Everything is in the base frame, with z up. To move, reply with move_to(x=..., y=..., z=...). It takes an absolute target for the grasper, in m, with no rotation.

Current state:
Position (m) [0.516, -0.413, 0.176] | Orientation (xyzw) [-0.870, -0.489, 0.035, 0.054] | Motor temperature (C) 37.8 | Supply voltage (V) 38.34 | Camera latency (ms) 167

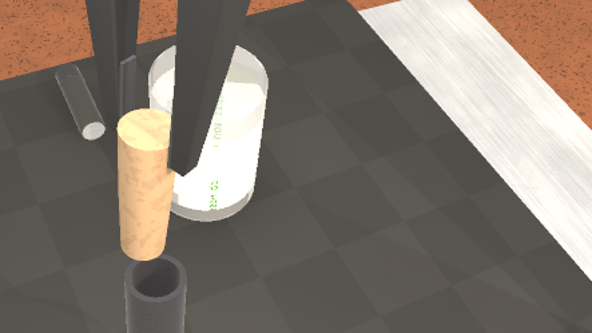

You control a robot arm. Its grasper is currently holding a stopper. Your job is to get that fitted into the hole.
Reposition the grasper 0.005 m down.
move_to(x=0.516, y=-0.413, z=0.171)
